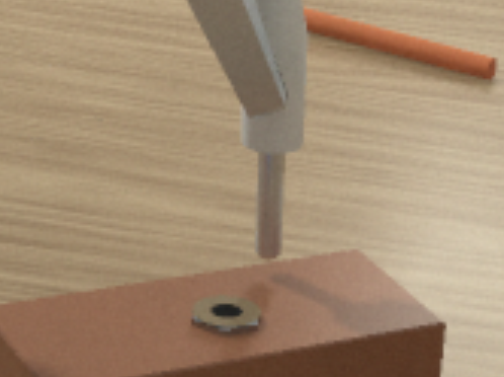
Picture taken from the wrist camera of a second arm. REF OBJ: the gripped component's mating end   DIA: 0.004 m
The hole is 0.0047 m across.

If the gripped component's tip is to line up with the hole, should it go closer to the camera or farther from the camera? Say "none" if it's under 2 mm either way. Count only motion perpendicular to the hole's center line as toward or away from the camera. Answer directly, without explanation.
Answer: Closer

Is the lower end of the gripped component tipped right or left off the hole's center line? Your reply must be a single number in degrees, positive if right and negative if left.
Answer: 1

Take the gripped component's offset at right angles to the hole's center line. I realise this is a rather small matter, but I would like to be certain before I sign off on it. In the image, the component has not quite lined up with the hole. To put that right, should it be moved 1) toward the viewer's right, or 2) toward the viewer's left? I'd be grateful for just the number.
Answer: 2

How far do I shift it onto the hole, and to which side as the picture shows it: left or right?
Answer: 5.9 mm to the left

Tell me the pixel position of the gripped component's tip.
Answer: [268, 255]

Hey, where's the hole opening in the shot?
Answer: [226, 311]

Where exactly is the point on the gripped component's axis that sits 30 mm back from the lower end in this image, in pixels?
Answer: [275, 61]

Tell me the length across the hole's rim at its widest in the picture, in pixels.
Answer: 32 px

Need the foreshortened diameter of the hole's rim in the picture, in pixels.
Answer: 14 px

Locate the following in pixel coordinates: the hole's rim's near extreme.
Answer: [226, 318]

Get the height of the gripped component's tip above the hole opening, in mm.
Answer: 1.3 mm

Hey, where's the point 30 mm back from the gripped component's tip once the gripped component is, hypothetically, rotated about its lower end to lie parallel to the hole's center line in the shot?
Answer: [277, 60]

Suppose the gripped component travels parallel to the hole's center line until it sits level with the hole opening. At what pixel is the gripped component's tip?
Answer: [267, 263]
